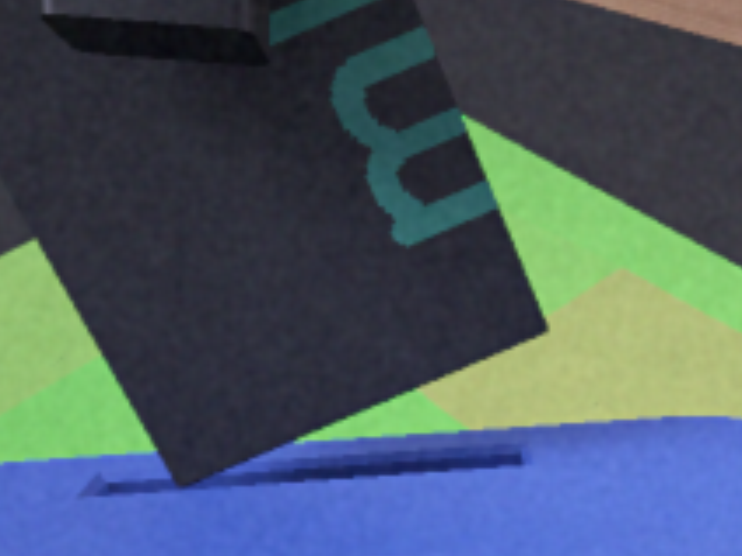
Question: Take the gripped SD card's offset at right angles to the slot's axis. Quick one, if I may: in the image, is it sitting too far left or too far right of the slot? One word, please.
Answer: right
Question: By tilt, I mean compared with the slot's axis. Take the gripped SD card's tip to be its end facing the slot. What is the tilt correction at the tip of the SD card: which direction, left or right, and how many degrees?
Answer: Left, 19.3°
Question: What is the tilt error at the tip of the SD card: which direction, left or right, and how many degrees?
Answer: Right, 19.3°
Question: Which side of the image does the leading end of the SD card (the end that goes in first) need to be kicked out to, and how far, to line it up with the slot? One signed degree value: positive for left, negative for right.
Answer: 19.3°
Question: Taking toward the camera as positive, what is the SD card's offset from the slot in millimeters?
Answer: 2.5 mm
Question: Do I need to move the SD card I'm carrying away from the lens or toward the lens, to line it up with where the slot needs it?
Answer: I need to move it away from the lens.
